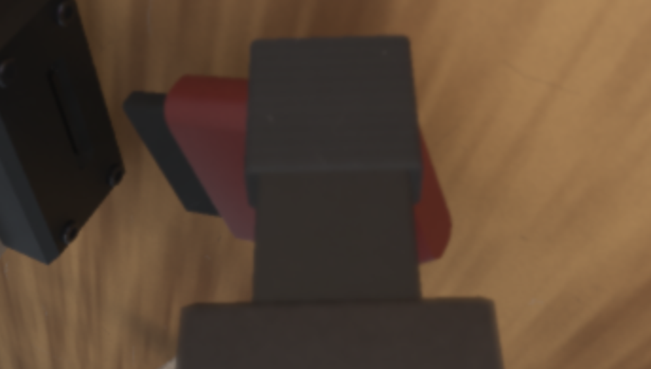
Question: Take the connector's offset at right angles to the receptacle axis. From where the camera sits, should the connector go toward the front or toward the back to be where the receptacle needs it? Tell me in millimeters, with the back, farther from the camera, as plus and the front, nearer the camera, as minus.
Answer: +1.4 mm
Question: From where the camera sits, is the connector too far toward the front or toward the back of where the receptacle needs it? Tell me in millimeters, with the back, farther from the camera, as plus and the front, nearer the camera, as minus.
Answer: -1.4 mm
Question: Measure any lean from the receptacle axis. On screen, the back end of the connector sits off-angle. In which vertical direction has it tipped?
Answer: Up
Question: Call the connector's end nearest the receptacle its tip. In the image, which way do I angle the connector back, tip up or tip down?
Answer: Tip up
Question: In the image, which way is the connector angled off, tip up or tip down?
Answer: Tip down
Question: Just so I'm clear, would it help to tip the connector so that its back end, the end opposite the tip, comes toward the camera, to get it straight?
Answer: No
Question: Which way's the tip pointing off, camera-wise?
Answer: Away from the camera.
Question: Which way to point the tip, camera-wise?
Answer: Toward the camera.
